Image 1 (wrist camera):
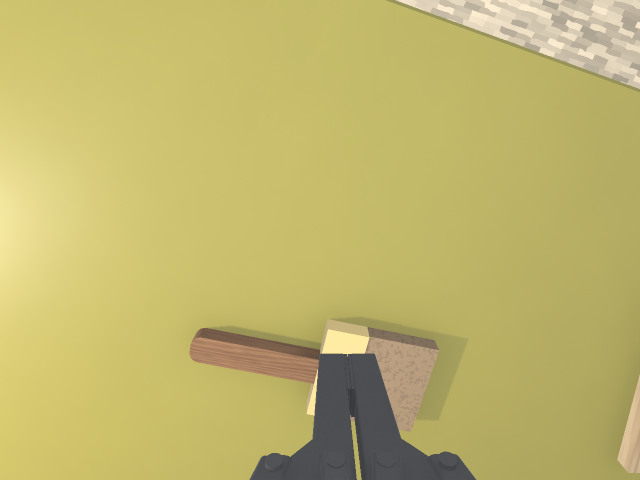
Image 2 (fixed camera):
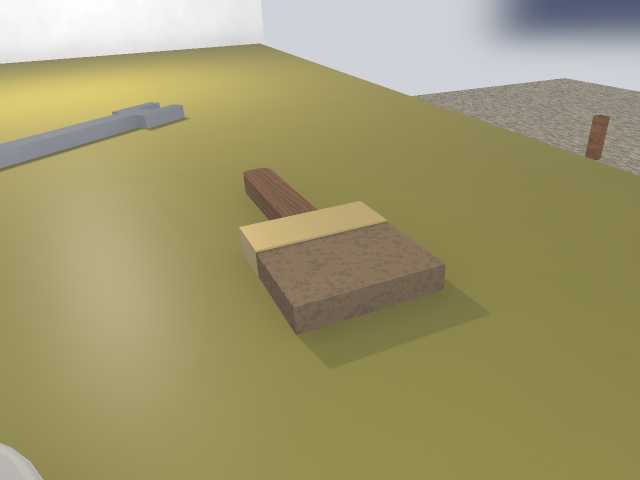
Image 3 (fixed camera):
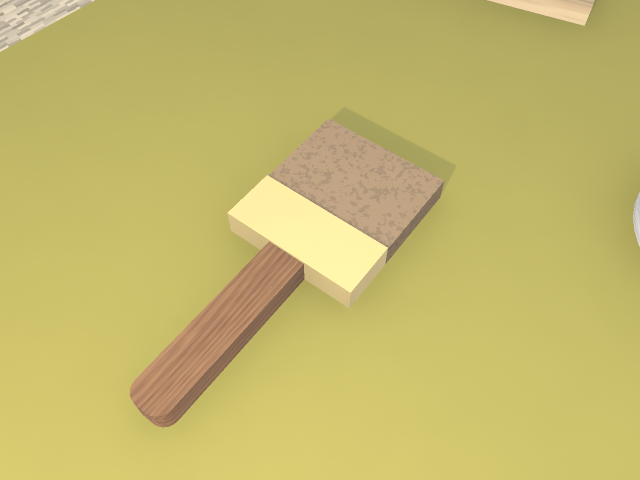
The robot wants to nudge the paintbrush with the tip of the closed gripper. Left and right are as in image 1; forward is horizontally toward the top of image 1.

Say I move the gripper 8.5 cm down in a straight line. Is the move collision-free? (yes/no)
yes
